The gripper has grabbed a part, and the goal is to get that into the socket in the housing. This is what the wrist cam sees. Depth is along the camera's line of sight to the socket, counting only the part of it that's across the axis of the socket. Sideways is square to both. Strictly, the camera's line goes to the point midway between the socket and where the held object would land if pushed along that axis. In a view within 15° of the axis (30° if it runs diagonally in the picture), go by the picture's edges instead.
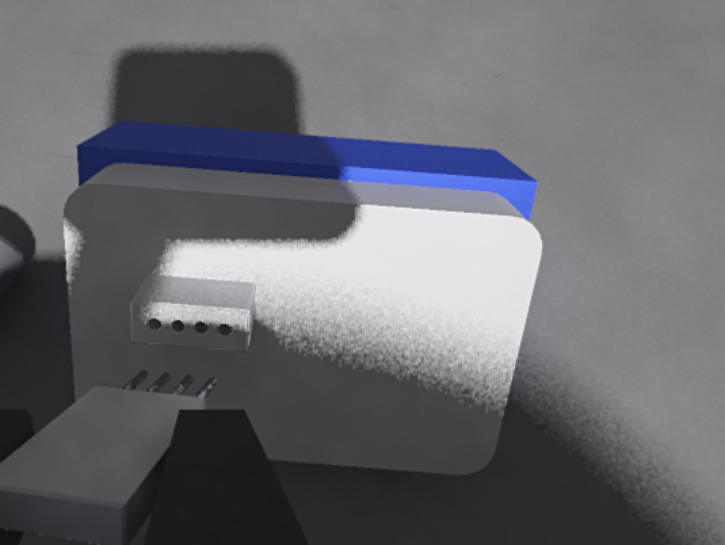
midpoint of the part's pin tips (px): (177, 378)
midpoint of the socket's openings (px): (189, 327)
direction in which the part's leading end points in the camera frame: [0.19, -0.14, 0.97]
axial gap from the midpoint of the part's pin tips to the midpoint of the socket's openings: 0.43 cm
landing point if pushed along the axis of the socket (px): (183, 361)
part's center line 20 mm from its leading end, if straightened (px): (139, 483)
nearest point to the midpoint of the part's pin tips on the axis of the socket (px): (183, 343)
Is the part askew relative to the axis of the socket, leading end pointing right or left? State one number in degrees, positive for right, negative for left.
12.4
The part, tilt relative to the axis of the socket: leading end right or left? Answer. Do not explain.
right
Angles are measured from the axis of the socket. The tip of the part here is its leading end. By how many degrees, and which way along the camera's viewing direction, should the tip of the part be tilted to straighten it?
7.2° toward the camera
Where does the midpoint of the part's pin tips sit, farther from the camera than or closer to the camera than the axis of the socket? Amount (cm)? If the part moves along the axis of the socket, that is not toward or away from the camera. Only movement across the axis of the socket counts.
0.58 cm farther
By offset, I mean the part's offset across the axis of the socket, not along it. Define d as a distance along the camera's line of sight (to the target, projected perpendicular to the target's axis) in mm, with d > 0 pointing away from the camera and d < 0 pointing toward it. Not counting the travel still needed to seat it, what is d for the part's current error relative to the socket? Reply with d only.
5.8
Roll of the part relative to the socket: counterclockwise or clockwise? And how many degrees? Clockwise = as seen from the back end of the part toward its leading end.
4.1 degrees counterclockwise
